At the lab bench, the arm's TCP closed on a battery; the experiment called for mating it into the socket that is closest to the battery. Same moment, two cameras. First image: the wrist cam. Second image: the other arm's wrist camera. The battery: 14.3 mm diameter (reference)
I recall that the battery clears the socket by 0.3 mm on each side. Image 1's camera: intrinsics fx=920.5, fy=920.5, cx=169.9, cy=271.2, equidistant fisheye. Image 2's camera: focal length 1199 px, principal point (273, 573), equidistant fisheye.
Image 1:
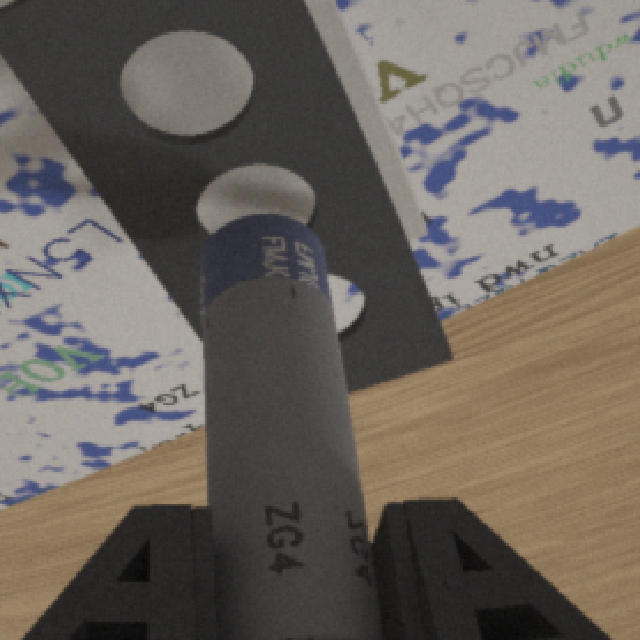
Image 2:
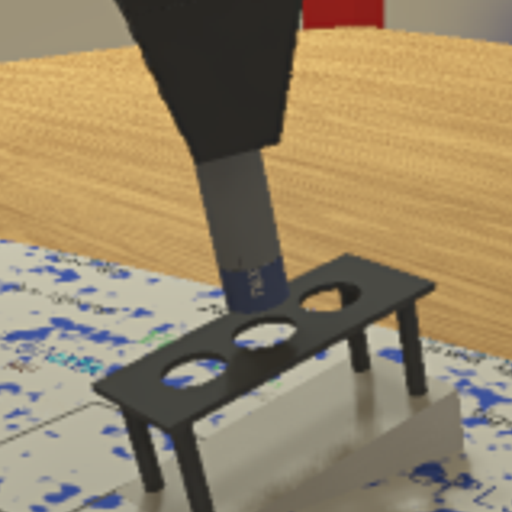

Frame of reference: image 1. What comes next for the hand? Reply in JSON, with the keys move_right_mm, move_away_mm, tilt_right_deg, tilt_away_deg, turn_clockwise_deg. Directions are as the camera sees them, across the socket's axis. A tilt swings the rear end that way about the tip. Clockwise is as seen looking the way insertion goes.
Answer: {"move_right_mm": 0.1, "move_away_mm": -0.2, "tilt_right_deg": 0, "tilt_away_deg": 0, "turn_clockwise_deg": 0}
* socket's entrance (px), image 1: (257, 213)
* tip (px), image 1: (261, 258)
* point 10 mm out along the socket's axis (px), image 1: (263, 270)
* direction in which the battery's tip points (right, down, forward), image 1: [0.00, -0.69, 0.73]
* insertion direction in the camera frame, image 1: [0.00, -0.69, 0.73]
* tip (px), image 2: (258, 299)
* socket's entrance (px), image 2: (263, 331)
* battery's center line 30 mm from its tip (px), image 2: (230, 172)
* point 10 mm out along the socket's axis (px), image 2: (255, 291)
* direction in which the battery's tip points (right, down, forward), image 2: [0.18, 0.77, 0.61]
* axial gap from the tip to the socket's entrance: 7.9 mm
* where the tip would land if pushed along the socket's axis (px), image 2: (264, 331)
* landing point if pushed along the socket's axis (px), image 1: (256, 215)
